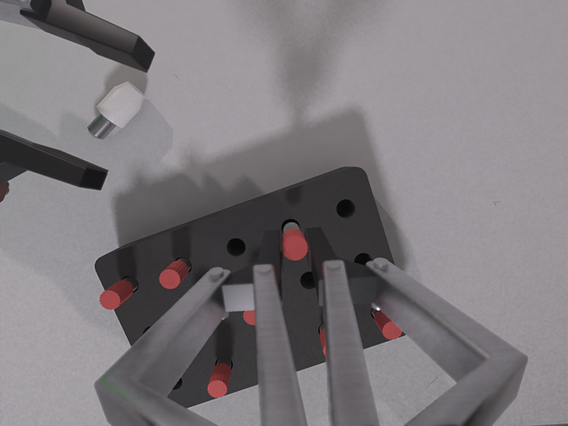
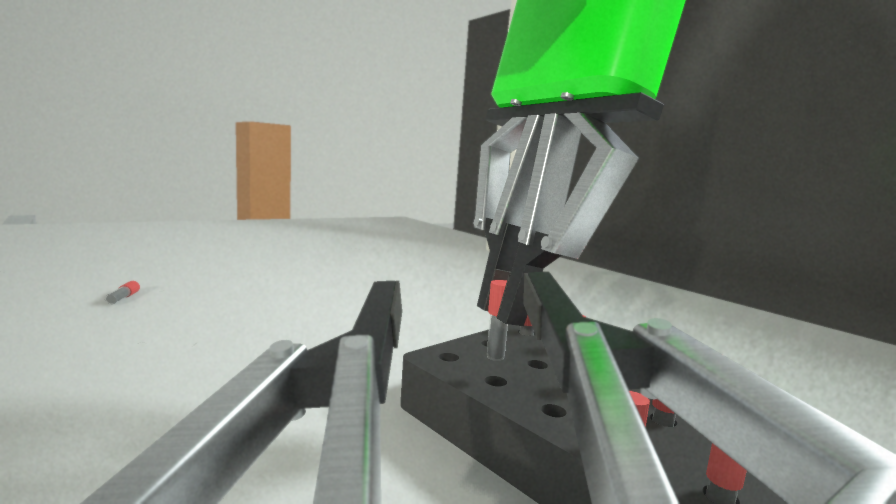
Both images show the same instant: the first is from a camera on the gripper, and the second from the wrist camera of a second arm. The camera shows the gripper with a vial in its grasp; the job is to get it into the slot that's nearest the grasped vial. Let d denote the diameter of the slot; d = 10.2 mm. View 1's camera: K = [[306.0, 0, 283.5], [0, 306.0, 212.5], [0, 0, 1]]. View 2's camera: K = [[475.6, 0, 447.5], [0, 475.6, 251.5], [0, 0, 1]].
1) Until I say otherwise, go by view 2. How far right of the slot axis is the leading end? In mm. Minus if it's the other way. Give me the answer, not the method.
-1.2

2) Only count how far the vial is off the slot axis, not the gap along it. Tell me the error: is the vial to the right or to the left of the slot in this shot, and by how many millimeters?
To the left, 1.2 millimeters
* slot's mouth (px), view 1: (290, 228)
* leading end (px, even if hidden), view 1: (291, 229)
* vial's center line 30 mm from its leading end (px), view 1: (294, 245)
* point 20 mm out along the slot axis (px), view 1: (292, 236)
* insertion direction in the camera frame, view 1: [-0.02, -0.15, 0.99]
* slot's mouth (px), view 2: (495, 381)
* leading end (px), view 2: (495, 357)
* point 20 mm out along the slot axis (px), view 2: (499, 339)
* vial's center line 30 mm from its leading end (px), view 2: (501, 292)
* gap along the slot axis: 11.4 mm
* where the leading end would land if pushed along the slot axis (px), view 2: (493, 381)
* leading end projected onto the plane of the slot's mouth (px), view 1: (290, 225)

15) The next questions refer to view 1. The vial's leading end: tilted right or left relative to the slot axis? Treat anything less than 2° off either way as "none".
none
